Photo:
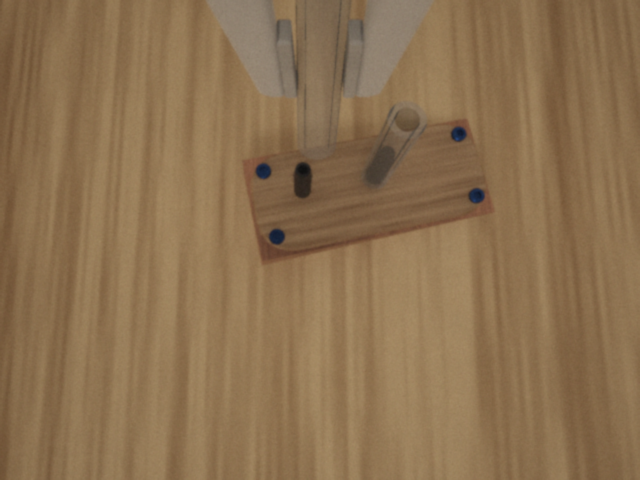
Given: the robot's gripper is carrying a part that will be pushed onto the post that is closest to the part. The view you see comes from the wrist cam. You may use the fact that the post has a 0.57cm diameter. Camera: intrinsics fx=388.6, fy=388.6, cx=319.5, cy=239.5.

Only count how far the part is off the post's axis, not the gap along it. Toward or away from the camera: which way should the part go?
Toward the camera
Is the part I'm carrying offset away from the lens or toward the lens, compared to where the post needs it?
It's offset away from the lens.
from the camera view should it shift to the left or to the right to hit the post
to the left
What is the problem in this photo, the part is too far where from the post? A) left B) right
B
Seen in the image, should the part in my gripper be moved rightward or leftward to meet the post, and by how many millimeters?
Leftward, 3.1 mm
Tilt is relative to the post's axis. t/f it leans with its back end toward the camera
false
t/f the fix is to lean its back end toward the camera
true
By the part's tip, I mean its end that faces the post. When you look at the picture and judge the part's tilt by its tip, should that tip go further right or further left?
The tip should go further left.
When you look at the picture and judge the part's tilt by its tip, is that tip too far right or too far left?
The tip is too far right.
